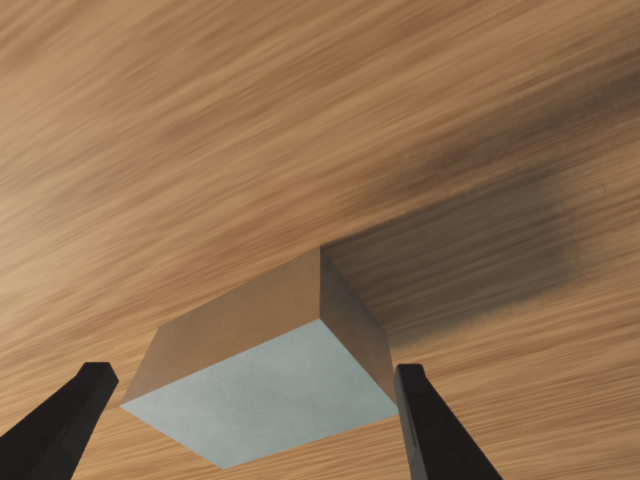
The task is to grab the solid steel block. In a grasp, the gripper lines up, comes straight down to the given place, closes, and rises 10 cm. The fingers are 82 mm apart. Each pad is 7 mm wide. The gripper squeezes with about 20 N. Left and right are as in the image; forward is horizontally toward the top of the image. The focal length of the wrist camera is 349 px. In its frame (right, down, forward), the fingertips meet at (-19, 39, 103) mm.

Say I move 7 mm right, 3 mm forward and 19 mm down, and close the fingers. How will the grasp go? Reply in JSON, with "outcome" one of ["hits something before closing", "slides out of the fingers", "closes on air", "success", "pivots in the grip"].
{"outcome": "slides out of the fingers"}

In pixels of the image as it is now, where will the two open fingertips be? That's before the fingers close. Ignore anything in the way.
(161, 316) and (405, 317)

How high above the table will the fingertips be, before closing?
21 mm

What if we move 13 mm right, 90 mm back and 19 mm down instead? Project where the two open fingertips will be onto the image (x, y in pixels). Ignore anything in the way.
(222, 453) and (392, 454)

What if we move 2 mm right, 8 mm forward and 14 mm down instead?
(133, 316) and (394, 317)
